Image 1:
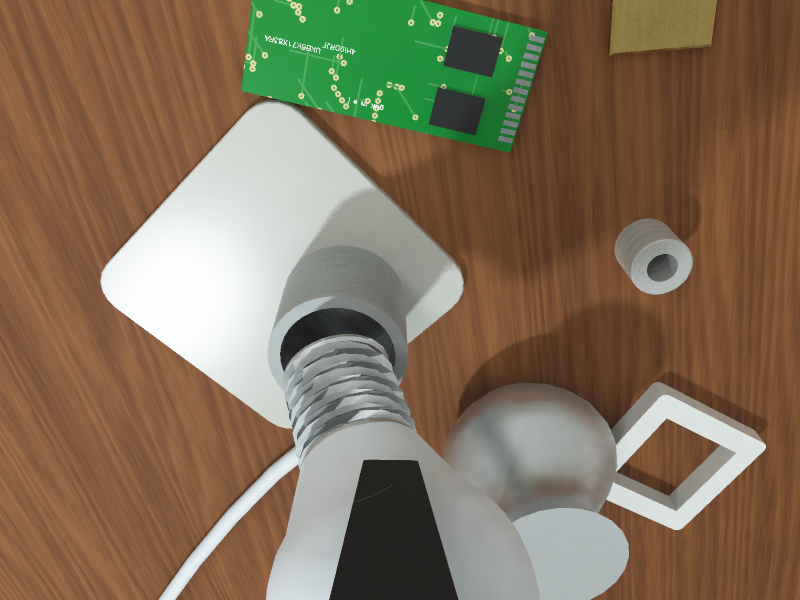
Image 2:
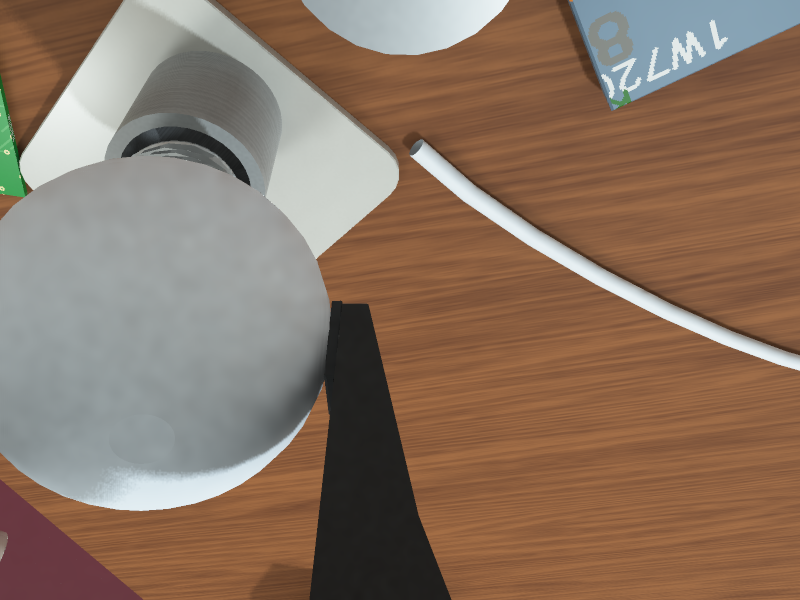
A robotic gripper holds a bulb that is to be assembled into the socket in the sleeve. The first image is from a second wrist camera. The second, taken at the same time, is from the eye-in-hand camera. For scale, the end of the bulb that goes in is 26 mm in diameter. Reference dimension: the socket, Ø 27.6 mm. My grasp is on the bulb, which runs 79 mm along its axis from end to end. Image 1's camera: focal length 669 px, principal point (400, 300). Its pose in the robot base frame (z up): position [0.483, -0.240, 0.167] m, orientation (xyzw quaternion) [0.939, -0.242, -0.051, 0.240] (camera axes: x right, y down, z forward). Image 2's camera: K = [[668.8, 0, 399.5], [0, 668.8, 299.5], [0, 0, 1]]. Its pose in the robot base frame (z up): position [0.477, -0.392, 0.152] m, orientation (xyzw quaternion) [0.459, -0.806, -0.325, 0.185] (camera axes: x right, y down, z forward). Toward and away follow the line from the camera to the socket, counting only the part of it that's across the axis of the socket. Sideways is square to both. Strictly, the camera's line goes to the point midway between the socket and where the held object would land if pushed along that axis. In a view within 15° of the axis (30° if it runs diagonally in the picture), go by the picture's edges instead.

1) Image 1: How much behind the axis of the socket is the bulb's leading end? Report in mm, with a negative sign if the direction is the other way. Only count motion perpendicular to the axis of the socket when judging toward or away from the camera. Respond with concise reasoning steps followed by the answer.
Image 1: leading end at (336, 370), socket at (338, 358)
Image 2: leading end at (180, 199), socket at (186, 184)
Let g be the gap along the axis, d the offset away from image 1's camera, and s the offset to the right in image 1
s ≈ -0.1 mm
In image 1 it looks 3.0 mm out along the axis: 0.55 g + 0.83 d = 3.0
In image 2 it looks 3.3 mm out along the axis: 0.61 g - 0.32 d - 0.72 s = 3.3
Solving: g = 5.3 mm, d = 0.1 mm
So: 0.1

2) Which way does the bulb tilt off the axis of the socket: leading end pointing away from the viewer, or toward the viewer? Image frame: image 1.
Toward

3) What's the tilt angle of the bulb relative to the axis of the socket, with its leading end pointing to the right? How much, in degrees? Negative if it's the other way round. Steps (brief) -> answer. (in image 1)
Leading end at (336, 370)
20 mm back along its center line: (356, 439)
If it were straight, that would be at (330, 426)
The difference has a component of 27.7 px to the right
At about 4.8 px/mm, that's 27.7 / 4.8 = 5.8 mm
Its back end leans asin(5.8 / 20) = 17° that way, so its leading end points to the left
So: -17

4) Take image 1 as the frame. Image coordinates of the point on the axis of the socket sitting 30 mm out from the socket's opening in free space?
(328, 440)

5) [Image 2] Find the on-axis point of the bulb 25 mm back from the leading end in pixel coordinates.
(173, 245)

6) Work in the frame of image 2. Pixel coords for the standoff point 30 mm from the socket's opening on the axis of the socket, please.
(148, 278)

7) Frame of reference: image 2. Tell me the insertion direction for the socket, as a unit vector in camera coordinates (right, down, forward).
[0.00, -0.69, 0.72]

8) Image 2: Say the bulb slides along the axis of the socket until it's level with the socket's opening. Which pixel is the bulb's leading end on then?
(186, 184)

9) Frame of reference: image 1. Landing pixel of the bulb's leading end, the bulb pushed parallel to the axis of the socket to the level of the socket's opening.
(337, 358)

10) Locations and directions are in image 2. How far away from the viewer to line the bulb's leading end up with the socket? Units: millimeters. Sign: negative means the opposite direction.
-0.1

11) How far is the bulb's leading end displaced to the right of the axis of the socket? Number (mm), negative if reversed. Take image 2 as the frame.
0.1
